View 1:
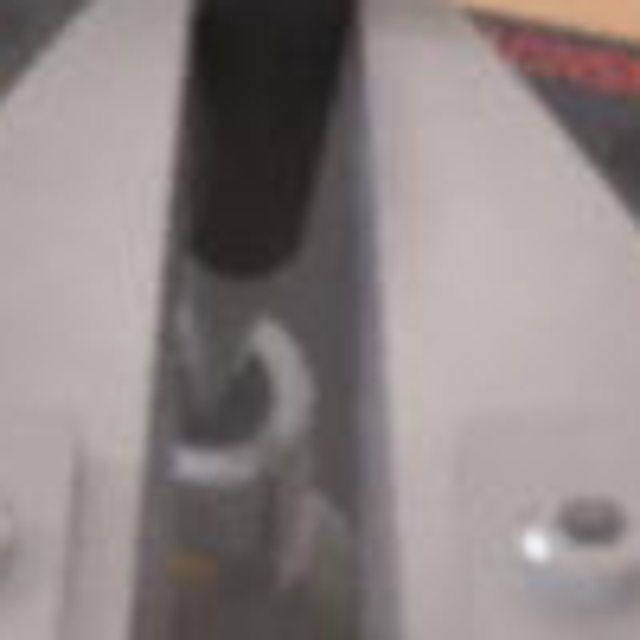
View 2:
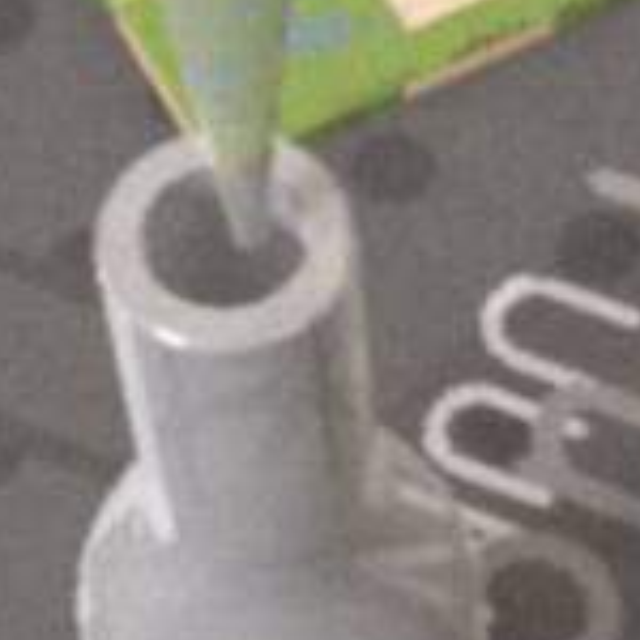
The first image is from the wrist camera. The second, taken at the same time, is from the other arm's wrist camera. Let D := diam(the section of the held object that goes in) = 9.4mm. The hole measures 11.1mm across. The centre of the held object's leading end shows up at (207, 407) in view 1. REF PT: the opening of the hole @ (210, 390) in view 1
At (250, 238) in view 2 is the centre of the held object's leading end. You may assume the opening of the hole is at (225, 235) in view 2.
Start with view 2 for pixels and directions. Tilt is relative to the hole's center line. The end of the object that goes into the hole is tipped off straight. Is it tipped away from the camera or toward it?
toward
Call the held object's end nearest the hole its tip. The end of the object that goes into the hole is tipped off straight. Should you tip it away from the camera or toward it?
away
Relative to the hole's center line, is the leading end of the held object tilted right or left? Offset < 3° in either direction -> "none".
none
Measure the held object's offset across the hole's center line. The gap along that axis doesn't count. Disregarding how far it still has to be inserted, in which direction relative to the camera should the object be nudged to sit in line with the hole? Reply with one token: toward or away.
away
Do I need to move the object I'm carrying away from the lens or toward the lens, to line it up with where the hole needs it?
I need to move it away from the lens.
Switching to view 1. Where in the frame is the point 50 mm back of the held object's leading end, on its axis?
(265, 69)
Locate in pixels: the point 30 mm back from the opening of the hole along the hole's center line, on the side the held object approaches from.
(204, 207)
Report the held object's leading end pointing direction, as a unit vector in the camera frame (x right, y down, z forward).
[-0.11, 0.58, 0.81]
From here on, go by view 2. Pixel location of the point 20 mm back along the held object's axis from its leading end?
(229, 26)
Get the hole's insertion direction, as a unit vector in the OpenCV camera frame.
[0.01, 0.42, 0.91]
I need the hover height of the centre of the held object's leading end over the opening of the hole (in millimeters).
0 mm
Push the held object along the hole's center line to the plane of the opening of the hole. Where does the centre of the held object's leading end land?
(251, 242)
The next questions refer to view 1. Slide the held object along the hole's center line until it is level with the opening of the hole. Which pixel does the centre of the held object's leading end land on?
(207, 409)
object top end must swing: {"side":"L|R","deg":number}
{"side":"L","deg":5.2}
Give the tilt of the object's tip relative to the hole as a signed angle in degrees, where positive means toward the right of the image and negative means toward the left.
-5.2°
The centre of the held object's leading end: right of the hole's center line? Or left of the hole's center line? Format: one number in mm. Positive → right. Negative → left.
0
